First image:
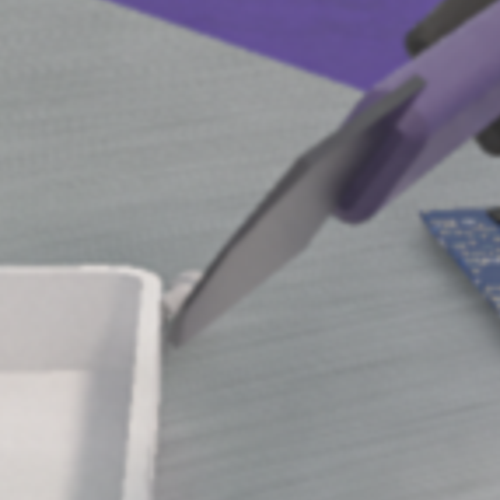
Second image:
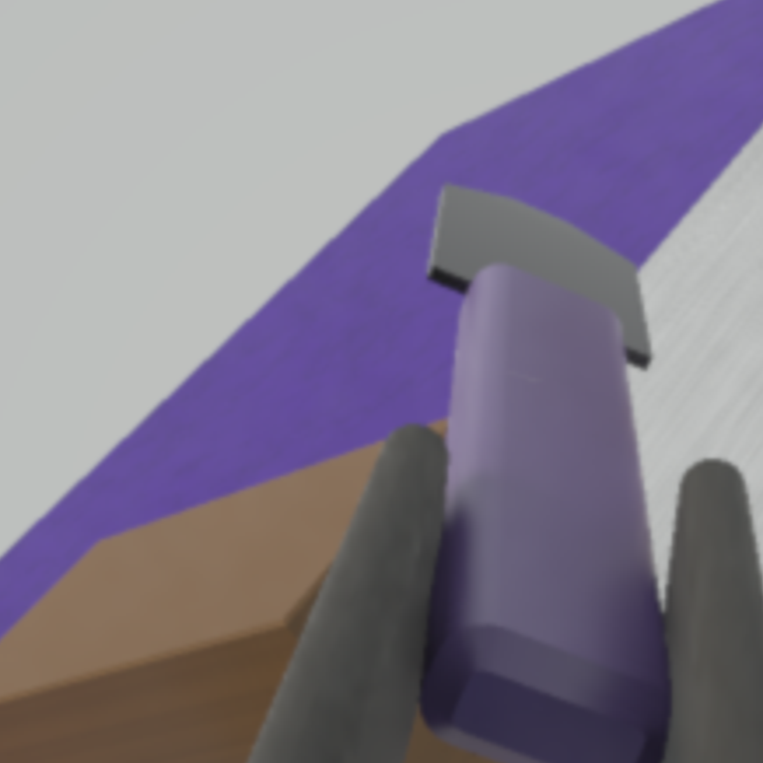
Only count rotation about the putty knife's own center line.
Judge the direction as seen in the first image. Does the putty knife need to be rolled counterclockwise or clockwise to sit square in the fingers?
clockwise
